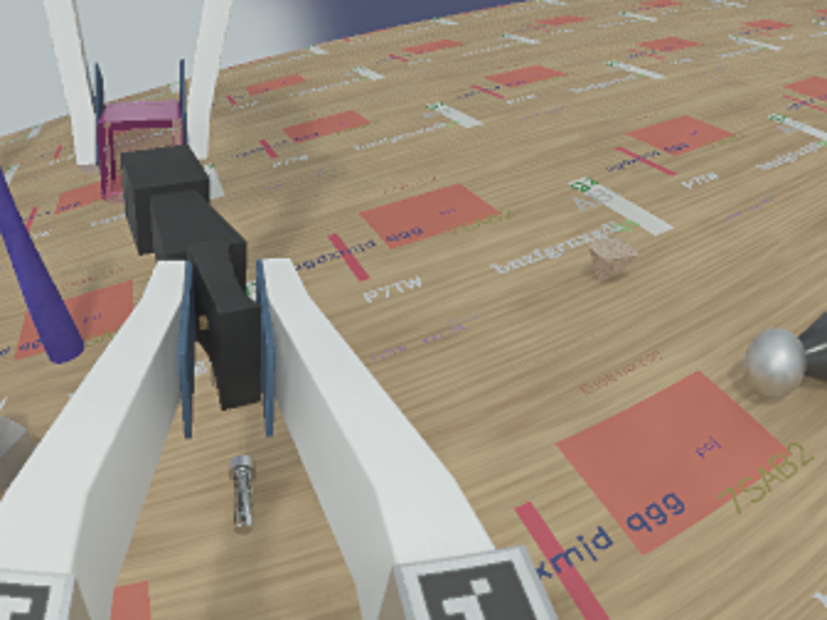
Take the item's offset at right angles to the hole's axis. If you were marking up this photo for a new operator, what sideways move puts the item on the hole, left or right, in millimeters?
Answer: Left, 4.8 mm

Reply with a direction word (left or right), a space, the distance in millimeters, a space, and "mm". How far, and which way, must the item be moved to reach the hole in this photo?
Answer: left 4.8 mm

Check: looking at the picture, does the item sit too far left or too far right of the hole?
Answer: Too far right

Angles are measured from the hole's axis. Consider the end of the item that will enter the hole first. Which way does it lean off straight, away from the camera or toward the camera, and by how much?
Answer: Toward the camera, 7°

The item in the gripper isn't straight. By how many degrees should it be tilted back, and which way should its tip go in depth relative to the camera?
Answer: 7°, tip away from the camera

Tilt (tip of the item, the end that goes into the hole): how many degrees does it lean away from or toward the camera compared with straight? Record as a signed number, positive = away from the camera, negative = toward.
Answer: -7°

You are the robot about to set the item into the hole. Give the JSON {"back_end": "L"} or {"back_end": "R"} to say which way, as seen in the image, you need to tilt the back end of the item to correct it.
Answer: {"back_end": "L"}
